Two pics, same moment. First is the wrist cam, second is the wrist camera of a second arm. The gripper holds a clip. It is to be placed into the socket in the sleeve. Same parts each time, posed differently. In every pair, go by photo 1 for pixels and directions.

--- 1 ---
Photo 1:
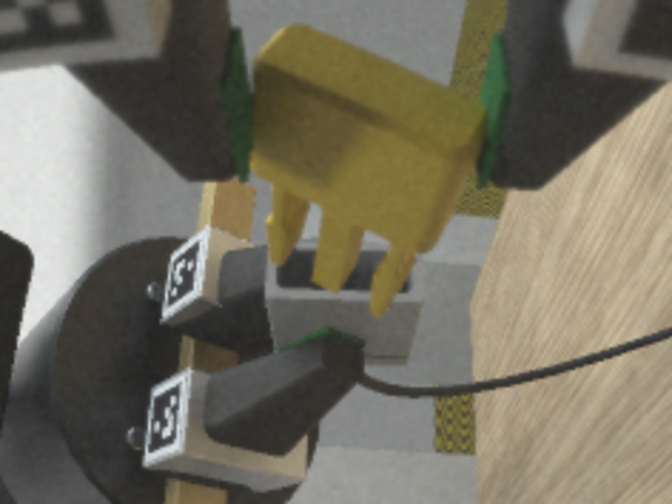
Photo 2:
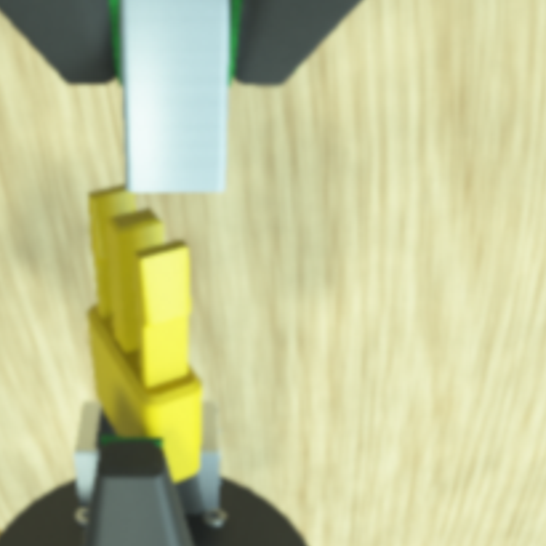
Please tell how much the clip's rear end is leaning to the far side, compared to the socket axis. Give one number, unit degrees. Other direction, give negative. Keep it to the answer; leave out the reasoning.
0
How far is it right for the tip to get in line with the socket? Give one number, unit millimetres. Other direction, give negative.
1.6
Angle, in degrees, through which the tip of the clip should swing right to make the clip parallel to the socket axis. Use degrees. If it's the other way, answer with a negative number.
5
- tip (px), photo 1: (334, 273)
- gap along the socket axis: 8.2 mm

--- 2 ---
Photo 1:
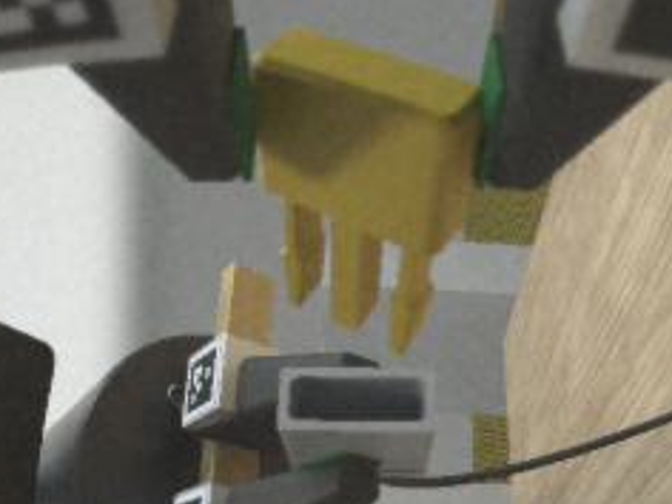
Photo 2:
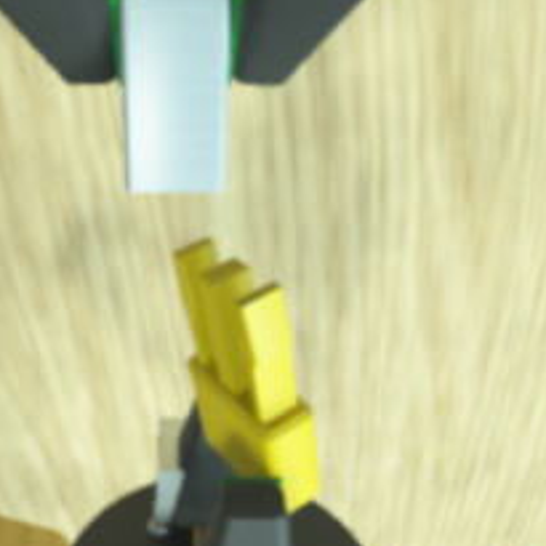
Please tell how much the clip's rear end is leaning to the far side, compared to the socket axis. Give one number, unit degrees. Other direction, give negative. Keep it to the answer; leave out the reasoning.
11
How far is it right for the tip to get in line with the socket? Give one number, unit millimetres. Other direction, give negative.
-0.4
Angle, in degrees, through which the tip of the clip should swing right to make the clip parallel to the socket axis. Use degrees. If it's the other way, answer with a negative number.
4
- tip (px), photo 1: (354, 313)
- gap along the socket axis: 16.5 mm

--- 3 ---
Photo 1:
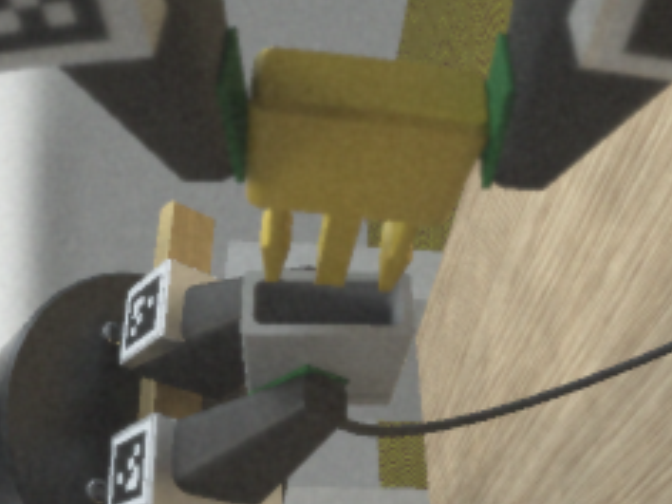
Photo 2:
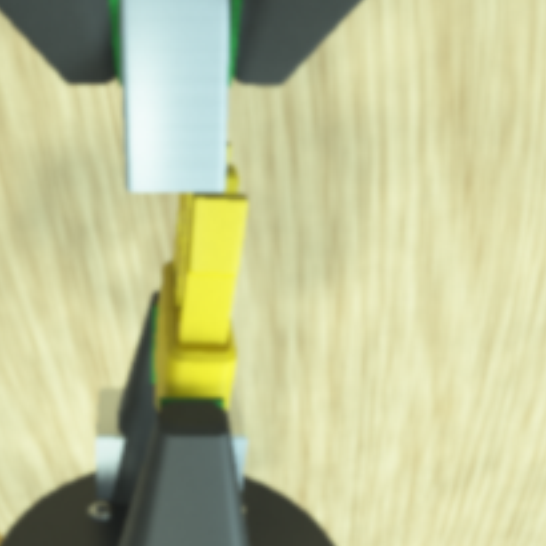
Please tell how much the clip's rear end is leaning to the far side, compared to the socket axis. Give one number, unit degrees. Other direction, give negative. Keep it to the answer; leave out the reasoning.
-5
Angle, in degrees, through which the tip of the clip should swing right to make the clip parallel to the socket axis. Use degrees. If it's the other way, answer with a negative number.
3
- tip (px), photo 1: (330, 267)
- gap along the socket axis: 2.0 mm
